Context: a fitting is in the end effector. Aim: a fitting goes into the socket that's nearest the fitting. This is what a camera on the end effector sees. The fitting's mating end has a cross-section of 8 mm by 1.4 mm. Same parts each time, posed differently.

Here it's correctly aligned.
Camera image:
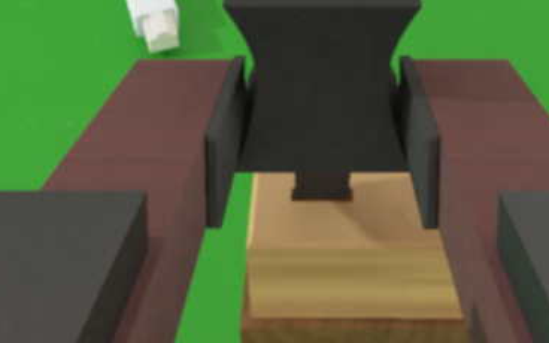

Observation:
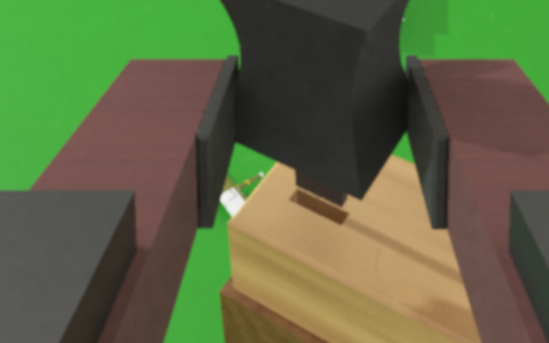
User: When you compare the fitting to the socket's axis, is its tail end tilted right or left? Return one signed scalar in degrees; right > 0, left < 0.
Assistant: 0.1
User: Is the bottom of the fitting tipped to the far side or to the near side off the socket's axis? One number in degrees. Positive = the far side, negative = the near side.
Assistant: 0.2
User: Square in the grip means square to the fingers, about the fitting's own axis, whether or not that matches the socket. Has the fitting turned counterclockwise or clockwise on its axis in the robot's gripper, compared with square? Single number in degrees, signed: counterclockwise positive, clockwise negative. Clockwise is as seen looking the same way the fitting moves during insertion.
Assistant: -30.0

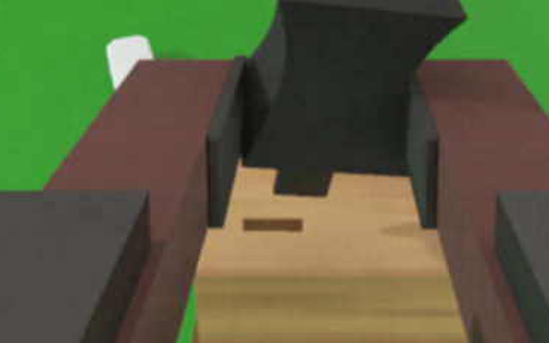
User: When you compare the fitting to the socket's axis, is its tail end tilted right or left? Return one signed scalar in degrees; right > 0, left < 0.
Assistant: 11.4
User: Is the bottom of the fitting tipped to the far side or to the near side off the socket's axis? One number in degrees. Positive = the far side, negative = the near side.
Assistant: 7.0
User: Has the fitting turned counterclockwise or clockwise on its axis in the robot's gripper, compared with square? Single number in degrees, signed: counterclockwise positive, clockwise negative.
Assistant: 6.8

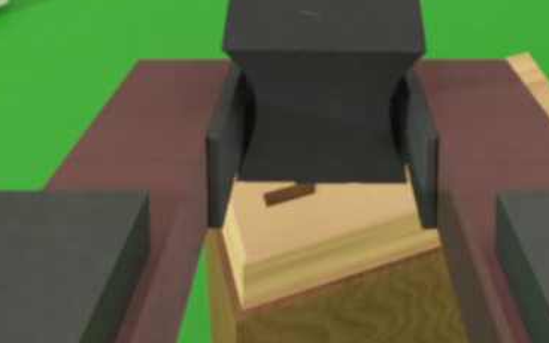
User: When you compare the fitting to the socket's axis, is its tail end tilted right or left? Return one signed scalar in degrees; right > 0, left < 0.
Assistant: -3.2
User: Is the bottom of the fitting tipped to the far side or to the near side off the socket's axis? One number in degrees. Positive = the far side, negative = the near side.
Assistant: 0.0
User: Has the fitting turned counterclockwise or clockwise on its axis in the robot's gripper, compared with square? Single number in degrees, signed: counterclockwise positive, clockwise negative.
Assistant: -0.3

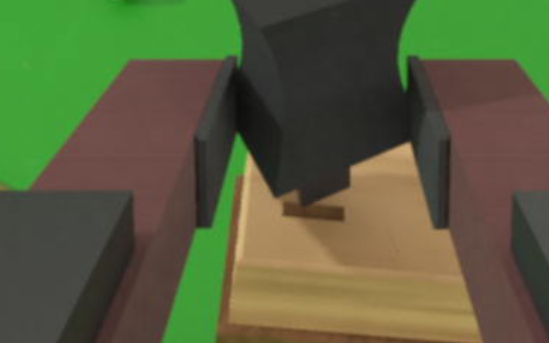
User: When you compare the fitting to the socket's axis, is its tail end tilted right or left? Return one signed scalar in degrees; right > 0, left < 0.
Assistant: -10.6
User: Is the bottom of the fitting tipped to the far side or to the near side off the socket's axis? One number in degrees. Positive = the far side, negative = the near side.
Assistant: -3.3
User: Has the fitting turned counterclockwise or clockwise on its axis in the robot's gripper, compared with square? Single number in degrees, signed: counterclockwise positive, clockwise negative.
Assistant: 26.8
